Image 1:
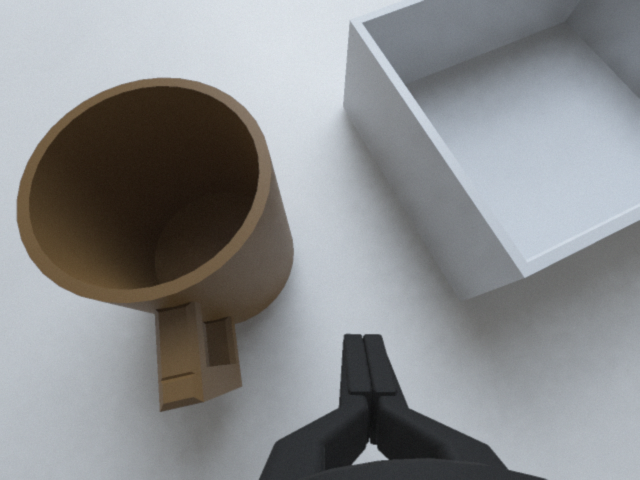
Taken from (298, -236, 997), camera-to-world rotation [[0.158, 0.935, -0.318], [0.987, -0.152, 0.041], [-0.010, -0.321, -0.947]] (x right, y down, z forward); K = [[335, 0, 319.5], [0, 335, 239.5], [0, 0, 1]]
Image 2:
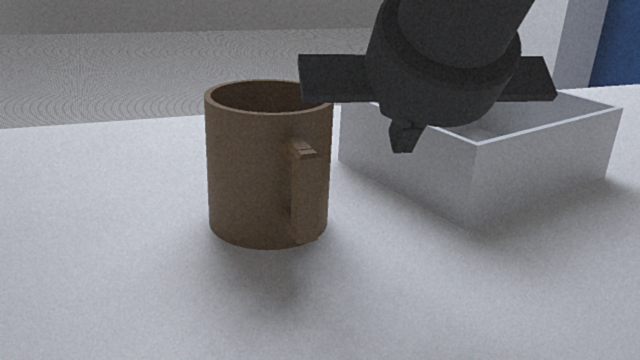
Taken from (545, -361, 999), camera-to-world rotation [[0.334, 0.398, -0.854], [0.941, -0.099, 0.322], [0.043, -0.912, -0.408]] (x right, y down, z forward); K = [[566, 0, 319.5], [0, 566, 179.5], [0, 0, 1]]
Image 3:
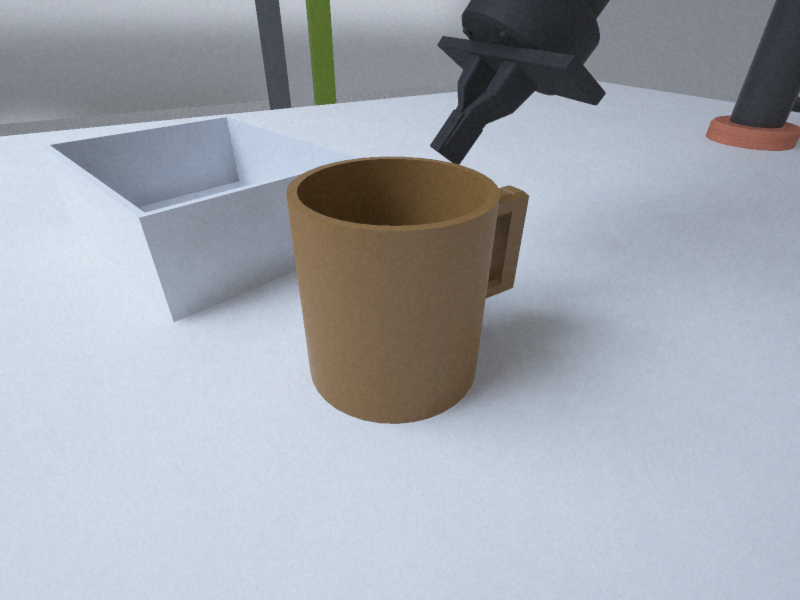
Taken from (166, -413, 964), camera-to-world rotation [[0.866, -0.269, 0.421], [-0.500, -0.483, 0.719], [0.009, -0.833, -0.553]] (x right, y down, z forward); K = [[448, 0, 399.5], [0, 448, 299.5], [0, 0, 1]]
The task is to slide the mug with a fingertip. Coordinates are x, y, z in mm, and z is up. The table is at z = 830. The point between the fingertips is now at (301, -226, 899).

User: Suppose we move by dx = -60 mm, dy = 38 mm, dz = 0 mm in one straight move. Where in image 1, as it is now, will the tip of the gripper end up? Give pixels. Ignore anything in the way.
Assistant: (437, 151)

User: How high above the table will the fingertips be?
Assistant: 69 mm

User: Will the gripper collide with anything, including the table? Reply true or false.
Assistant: false

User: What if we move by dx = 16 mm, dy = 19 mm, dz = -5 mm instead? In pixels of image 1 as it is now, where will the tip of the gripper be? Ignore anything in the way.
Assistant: (438, 406)

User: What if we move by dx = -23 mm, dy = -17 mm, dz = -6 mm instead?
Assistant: (289, 289)
